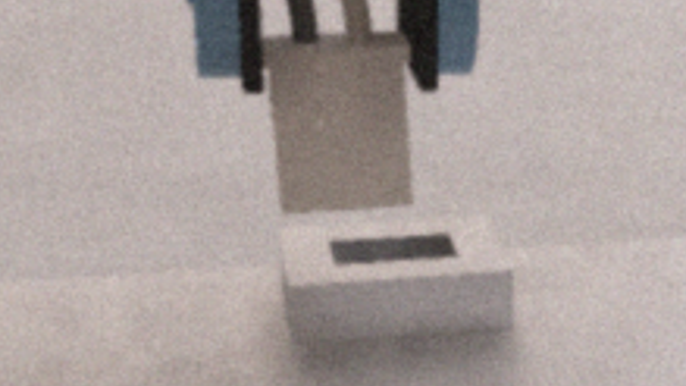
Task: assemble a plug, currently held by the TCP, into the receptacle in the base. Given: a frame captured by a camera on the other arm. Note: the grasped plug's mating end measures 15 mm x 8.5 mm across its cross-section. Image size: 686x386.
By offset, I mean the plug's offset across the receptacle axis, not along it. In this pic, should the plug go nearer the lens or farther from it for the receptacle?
Farther
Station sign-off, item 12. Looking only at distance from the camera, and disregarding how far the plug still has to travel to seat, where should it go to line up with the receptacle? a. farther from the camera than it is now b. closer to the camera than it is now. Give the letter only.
a
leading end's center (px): (345, 200)
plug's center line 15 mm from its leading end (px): (336, 79)
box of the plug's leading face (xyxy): [278, 186, 413, 215]
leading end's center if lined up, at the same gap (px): (390, 169)
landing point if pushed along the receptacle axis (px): (349, 284)
